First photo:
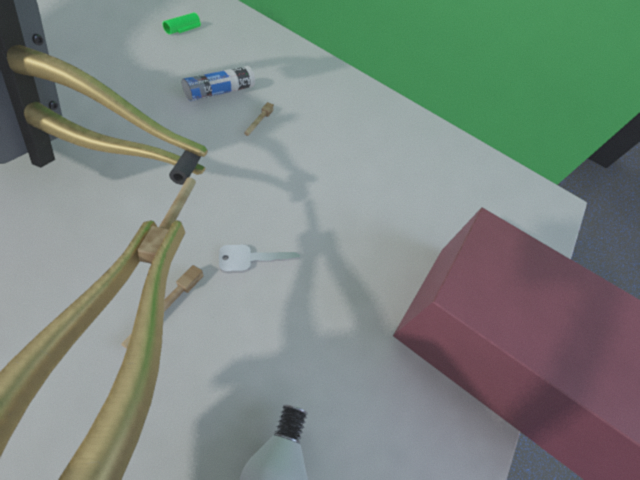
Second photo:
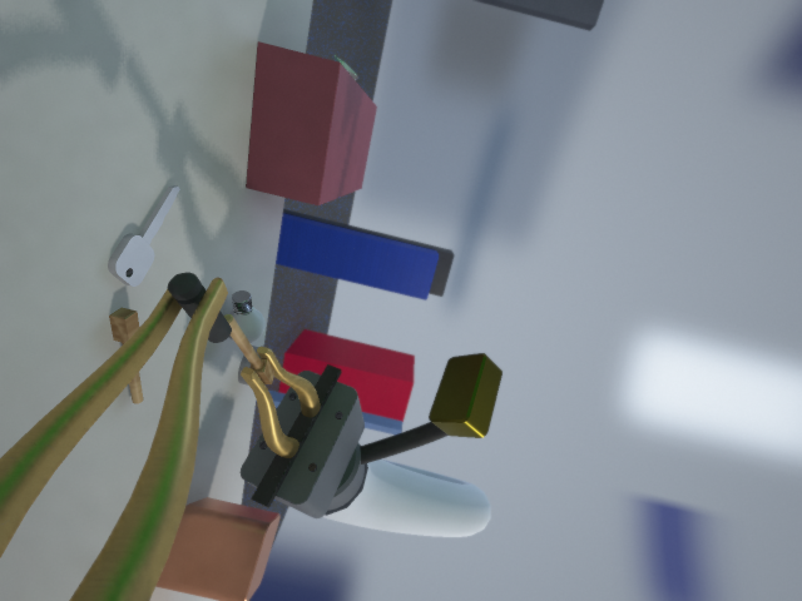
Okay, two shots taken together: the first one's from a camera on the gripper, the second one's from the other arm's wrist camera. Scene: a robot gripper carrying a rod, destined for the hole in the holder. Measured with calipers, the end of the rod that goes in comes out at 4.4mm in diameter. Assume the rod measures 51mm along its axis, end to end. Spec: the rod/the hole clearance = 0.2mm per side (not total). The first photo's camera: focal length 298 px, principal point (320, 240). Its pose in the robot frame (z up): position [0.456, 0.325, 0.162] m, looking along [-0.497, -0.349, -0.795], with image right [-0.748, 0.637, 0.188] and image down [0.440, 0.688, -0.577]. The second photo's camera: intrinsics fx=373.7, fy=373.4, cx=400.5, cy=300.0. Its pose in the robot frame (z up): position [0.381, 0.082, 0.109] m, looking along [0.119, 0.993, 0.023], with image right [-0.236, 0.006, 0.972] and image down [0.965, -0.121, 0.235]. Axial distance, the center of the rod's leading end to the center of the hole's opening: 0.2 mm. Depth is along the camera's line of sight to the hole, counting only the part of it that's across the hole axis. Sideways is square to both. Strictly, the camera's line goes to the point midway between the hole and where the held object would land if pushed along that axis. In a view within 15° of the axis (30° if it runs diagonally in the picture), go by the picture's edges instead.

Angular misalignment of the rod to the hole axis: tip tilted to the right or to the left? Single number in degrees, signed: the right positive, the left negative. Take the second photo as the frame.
0
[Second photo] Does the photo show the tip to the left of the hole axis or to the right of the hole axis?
Right
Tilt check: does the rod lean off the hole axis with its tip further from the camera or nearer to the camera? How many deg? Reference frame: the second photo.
0°
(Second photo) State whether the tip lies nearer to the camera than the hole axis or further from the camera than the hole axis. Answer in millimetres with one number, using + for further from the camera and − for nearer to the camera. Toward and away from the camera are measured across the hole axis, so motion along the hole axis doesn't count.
4
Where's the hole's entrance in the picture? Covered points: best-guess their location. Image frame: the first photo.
(178, 177)
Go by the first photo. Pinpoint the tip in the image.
(191, 180)
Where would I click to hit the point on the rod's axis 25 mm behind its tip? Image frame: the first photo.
(173, 213)
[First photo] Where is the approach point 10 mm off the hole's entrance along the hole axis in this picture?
(170, 189)
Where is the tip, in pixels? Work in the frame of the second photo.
(226, 318)
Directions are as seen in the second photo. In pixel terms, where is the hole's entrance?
(219, 332)
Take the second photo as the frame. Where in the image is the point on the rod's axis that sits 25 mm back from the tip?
(248, 351)
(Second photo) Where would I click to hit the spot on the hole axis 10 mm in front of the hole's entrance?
(229, 346)
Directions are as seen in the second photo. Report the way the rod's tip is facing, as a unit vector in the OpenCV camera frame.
[0.00, -0.60, -0.80]
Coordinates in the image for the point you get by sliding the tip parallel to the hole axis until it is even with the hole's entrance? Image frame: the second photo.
(226, 318)
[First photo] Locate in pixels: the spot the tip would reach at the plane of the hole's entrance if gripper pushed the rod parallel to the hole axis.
(191, 180)
